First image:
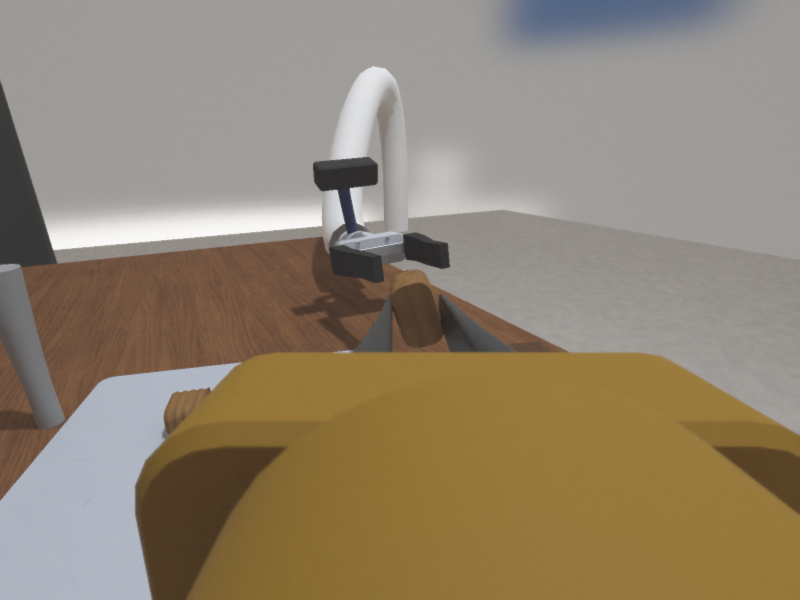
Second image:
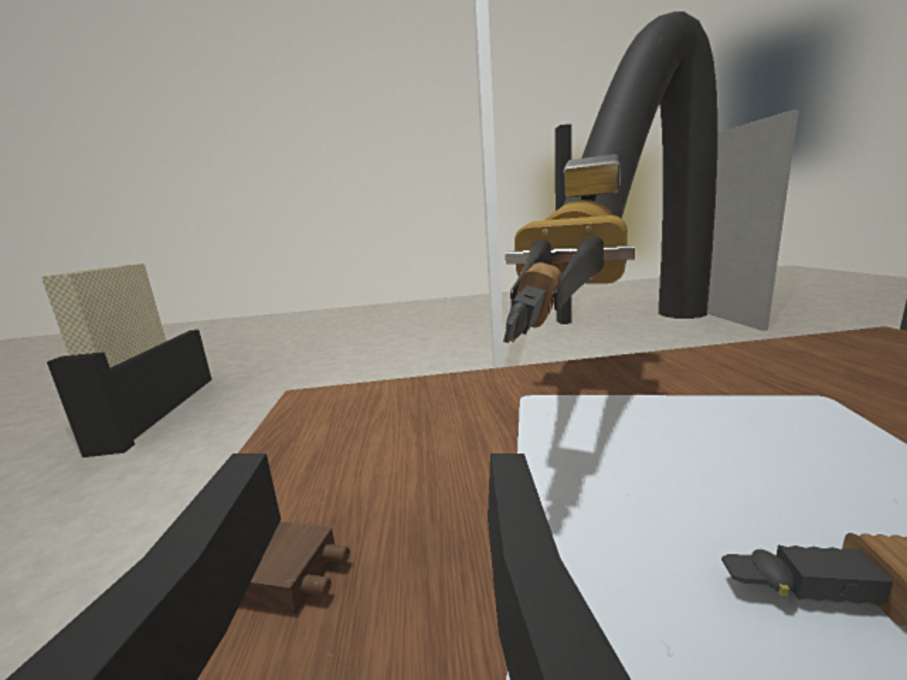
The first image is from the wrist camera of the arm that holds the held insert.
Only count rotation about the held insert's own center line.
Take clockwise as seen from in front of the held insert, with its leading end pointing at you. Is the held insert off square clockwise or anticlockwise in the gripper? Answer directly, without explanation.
clockwise

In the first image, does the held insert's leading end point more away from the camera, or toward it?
away
